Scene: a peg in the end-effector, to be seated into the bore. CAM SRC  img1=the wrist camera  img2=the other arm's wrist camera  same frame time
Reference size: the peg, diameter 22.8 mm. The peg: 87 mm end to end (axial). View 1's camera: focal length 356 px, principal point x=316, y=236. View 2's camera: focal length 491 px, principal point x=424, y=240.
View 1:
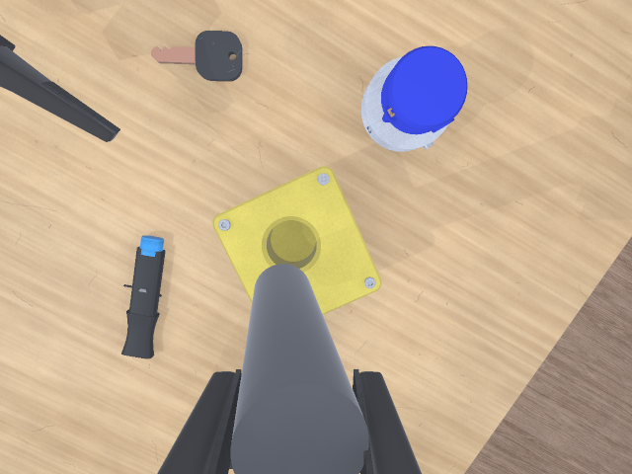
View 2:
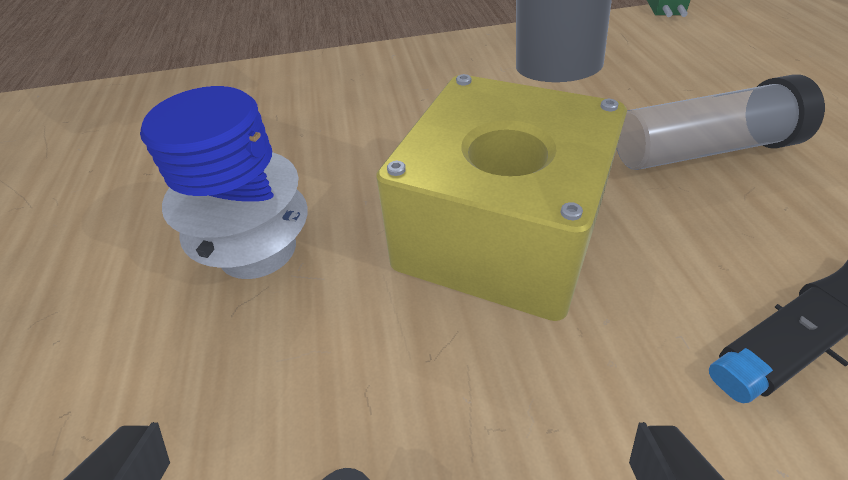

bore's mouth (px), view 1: x=291, y=246
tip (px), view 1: x=282, y=291
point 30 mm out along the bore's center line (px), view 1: x=287, y=259
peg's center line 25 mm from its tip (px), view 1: x=285, y=313
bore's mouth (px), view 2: x=508, y=146
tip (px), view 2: x=558, y=63
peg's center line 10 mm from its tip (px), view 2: x=561, y=25
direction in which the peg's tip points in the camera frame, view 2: [0.12, 0.75, 0.66]
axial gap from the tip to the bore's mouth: 20.5 mm
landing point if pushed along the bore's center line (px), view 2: x=548, y=128
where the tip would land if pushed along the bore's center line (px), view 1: x=286, y=278

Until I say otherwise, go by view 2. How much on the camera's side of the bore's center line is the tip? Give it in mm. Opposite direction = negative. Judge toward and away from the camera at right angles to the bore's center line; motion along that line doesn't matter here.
-10.5

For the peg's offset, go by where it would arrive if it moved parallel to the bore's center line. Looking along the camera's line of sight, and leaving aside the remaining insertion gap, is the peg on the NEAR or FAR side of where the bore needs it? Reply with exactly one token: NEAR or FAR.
FAR

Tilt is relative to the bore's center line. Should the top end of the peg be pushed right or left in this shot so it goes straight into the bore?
Right.

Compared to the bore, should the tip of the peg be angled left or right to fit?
Left.

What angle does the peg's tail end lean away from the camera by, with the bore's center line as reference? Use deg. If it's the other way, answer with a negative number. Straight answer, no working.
4

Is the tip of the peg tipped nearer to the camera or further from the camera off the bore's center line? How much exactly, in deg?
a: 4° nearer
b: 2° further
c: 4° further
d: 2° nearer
a

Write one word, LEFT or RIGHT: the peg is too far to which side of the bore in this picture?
RIGHT

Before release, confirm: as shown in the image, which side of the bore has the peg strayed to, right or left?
Right
